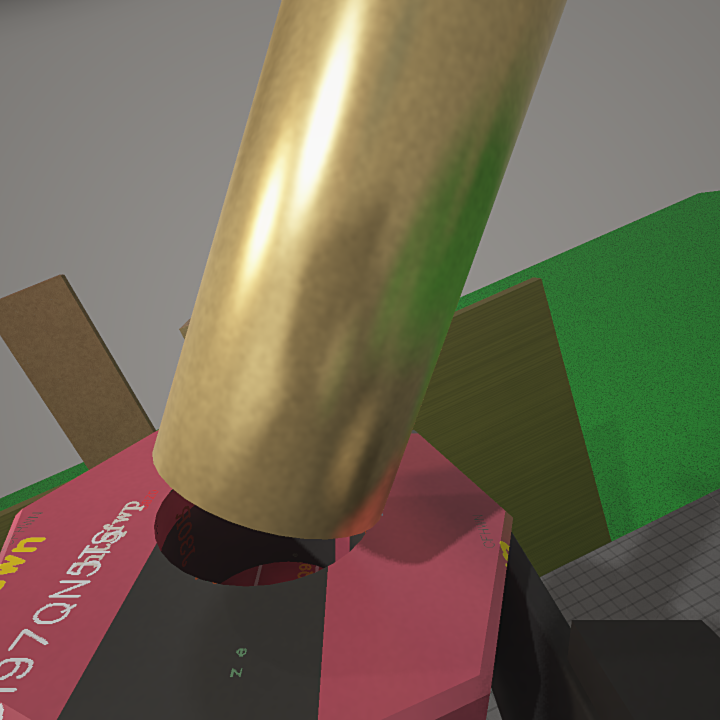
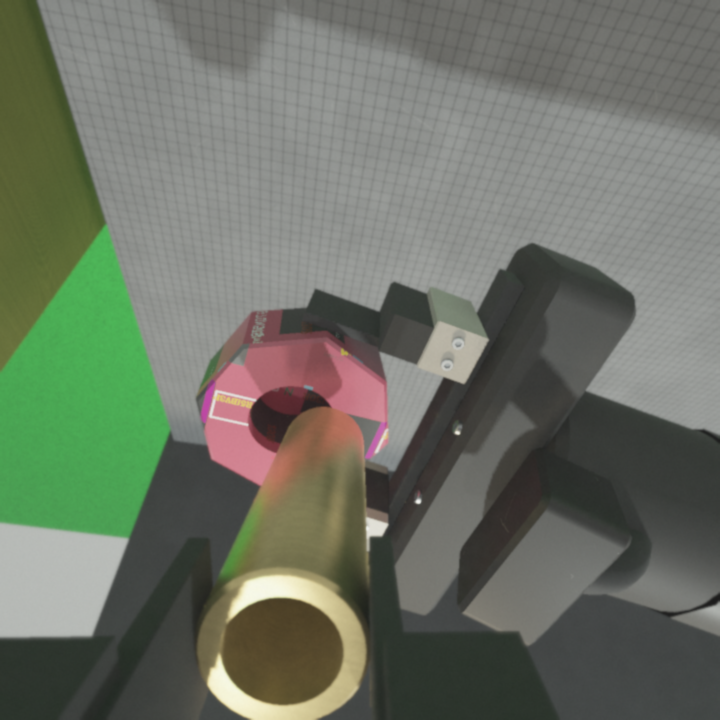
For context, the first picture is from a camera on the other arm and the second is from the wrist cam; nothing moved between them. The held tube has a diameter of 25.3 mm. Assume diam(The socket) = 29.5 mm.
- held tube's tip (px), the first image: (274, 470)
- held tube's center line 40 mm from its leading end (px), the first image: (393, 103)
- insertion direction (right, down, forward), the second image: [-0.09, -0.50, 0.86]

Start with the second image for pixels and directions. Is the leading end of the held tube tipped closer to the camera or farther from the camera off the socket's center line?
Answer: farther

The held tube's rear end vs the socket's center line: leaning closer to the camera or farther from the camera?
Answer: closer
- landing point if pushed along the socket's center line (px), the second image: (323, 422)
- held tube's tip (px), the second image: (324, 445)
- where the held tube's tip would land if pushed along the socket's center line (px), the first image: (278, 556)
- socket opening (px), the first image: (268, 502)
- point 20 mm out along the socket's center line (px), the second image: (289, 463)
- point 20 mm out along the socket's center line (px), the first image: (261, 367)

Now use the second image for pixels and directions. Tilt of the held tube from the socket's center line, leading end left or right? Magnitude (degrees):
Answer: right, 6 degrees
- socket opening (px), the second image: (291, 422)

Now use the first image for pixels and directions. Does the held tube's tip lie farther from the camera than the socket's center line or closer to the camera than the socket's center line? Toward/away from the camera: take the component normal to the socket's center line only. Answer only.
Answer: closer

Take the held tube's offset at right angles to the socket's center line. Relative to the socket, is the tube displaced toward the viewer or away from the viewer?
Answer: Toward the viewer

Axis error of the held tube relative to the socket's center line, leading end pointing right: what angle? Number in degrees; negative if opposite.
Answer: -20

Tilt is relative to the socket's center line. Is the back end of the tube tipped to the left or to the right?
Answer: right

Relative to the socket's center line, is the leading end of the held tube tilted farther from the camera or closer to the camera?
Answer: closer

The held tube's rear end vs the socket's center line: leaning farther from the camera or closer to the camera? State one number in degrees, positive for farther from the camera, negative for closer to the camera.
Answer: +8
